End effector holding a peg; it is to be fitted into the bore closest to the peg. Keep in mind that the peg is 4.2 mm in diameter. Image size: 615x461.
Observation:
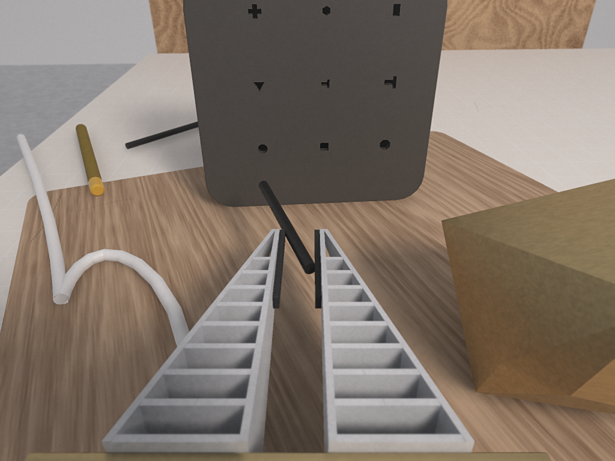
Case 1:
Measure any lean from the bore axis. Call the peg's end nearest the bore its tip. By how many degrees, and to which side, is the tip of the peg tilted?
13° to the left
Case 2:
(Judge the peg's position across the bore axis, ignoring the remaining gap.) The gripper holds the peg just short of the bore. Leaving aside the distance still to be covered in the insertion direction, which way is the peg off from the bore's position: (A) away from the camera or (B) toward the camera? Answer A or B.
A
